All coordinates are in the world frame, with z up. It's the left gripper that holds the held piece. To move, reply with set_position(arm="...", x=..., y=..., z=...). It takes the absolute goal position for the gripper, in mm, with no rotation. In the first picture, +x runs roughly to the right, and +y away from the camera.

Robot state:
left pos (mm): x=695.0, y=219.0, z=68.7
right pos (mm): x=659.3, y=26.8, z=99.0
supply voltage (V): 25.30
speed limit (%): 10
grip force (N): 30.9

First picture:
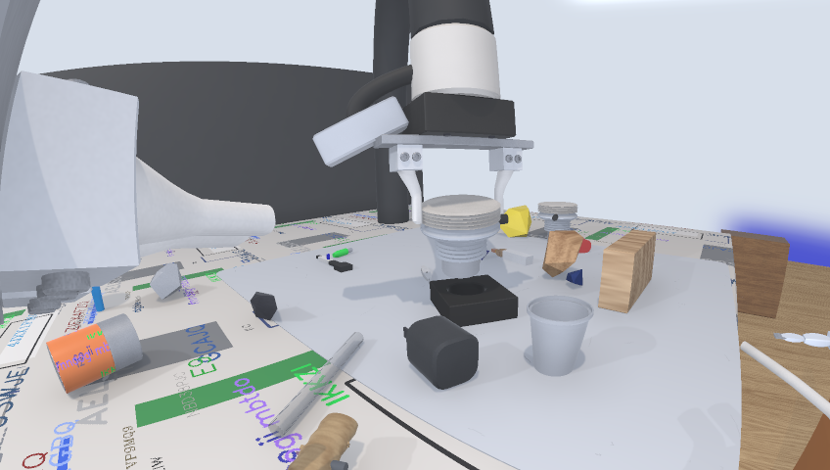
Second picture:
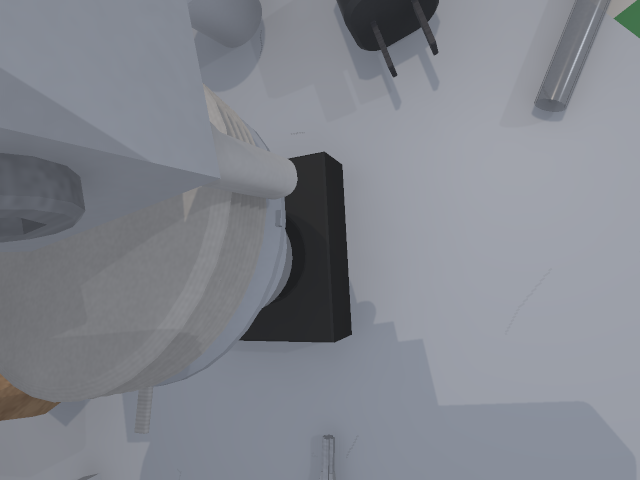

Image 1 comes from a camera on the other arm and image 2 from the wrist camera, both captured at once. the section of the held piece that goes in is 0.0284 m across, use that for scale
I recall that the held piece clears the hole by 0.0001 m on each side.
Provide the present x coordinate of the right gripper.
659.3
